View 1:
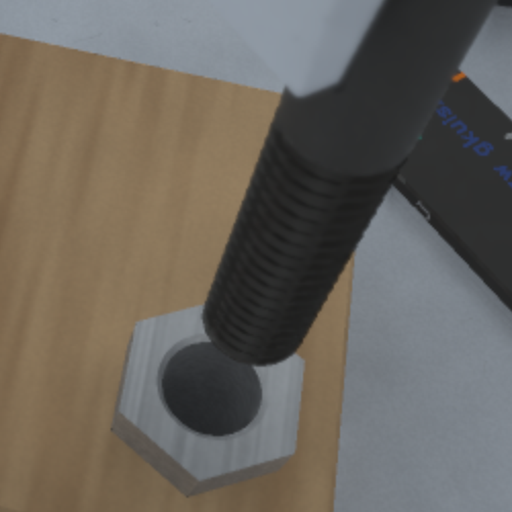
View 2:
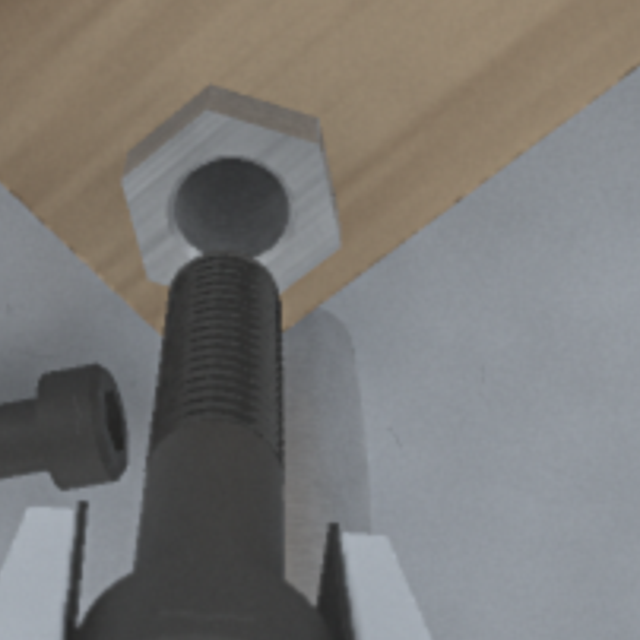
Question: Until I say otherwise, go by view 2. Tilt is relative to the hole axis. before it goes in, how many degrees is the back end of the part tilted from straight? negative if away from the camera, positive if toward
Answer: +4°
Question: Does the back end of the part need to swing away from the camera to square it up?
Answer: Yes
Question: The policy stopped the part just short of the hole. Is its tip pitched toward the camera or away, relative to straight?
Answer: Its tip is pitched away from the camera.
